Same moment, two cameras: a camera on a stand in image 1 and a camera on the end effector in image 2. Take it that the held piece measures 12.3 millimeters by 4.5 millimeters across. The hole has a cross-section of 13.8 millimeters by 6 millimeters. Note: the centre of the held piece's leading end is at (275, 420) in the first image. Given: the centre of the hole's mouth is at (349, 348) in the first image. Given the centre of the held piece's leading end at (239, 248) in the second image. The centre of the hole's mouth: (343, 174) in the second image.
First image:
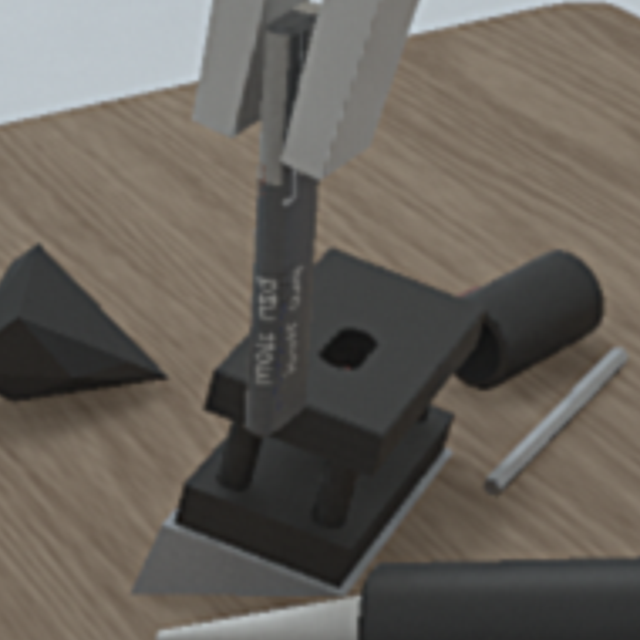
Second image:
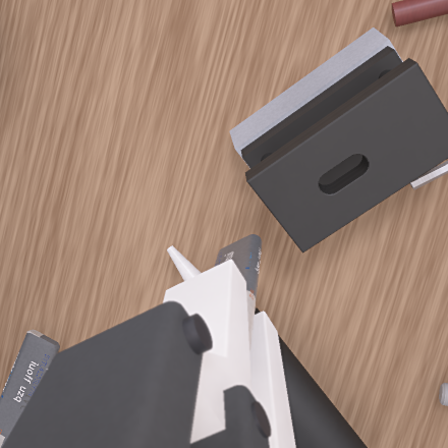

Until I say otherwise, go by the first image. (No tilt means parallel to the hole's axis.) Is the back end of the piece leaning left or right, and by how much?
Left, 11°
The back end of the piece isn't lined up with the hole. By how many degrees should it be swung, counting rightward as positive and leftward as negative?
+11°
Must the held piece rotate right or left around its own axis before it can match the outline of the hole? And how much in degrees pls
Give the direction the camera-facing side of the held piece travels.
8° right
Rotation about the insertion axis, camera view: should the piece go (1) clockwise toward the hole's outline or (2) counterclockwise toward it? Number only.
2
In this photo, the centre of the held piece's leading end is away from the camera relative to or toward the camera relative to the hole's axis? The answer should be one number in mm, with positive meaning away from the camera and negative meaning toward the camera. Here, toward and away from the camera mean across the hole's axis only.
-31.4
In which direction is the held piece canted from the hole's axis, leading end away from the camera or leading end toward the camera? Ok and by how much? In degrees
1° toward
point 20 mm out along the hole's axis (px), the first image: (383, 226)
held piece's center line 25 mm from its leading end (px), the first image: (284, 251)
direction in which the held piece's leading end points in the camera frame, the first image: [-0.13, 0.86, 0.49]
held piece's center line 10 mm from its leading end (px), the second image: (237, 261)
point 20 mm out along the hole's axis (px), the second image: (362, 206)
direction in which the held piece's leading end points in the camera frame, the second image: [0.09, -0.25, 0.96]
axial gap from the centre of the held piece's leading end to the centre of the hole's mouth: 2.4 mm
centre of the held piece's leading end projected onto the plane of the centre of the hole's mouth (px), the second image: (239, 243)
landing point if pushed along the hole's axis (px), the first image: (271, 435)
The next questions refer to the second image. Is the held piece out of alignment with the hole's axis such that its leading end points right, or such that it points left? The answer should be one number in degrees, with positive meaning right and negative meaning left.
4
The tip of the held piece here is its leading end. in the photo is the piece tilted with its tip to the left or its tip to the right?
right
